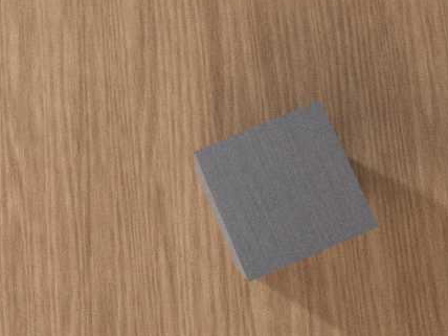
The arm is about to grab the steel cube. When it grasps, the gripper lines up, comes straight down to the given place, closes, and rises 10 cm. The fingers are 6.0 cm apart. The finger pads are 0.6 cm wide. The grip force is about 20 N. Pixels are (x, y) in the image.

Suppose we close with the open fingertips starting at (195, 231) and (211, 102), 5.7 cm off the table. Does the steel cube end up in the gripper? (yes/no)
no
